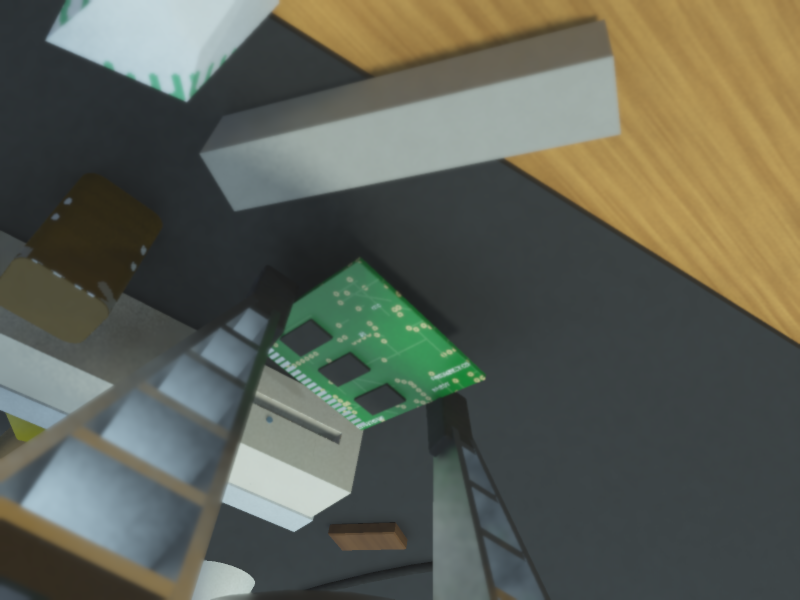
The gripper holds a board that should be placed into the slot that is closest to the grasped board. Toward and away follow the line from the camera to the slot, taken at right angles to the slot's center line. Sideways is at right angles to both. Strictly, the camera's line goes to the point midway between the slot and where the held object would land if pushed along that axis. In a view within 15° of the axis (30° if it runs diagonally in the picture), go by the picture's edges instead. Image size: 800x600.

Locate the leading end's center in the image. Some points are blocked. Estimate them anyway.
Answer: x=305, y=383
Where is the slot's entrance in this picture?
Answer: x=273, y=406
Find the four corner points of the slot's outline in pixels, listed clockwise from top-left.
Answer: x=203, y=365, x=341, y=433, x=339, y=444, x=198, y=376
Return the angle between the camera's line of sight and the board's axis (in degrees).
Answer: 42 deg
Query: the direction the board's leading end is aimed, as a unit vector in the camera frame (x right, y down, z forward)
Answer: [-0.70, 0.39, 0.60]
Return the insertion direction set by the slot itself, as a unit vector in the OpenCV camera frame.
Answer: [-0.58, 0.52, 0.63]
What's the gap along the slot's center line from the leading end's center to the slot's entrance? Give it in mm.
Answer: 17 mm
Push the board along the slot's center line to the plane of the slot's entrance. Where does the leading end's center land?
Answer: x=278, y=408
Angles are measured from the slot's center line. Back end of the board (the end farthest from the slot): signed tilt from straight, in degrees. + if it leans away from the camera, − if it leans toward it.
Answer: 2°
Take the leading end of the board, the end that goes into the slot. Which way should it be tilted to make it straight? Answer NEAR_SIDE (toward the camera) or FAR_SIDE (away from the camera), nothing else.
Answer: FAR_SIDE
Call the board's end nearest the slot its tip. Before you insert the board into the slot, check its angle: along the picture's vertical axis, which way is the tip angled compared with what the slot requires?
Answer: Up
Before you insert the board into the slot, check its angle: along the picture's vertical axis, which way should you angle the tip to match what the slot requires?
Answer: Down
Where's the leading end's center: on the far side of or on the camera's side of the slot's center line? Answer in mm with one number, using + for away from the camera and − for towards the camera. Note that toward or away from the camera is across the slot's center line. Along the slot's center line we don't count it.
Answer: 1
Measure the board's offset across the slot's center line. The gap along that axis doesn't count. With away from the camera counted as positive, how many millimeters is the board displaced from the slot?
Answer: 1 mm
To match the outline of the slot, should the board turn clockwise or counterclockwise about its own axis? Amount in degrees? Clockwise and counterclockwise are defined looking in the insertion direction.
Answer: Counterclockwise, 6 deg
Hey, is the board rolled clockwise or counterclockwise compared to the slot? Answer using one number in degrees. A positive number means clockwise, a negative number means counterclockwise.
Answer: 6
